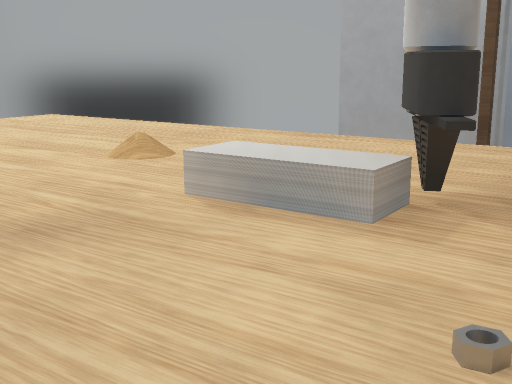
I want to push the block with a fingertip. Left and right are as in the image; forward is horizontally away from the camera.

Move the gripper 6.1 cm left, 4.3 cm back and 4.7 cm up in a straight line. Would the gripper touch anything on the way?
Yes
